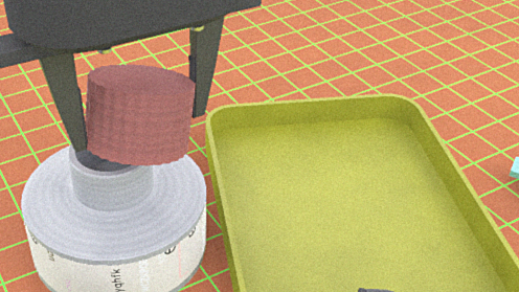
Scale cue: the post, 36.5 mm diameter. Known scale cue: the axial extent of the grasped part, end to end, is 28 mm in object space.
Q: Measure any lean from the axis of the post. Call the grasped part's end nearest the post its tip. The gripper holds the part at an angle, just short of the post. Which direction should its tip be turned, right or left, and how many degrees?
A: Right, 9 degrees
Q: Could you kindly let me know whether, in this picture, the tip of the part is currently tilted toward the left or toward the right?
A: The tip is tilted toward the left.
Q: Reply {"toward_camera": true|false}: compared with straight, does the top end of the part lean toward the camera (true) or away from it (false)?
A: {"toward_camera": false}
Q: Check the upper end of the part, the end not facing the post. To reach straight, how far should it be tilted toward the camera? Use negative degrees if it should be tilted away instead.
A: 16°
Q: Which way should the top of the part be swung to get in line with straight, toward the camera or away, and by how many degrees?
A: Toward the camera, 16°
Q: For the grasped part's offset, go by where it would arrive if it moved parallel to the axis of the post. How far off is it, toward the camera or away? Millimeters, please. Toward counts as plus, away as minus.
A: +12.4 mm
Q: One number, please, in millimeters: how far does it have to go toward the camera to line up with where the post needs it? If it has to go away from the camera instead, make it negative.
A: -12.4 mm
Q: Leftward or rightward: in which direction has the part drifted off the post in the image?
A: Rightward
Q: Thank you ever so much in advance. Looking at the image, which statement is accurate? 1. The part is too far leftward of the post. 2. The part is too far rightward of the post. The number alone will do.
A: 2
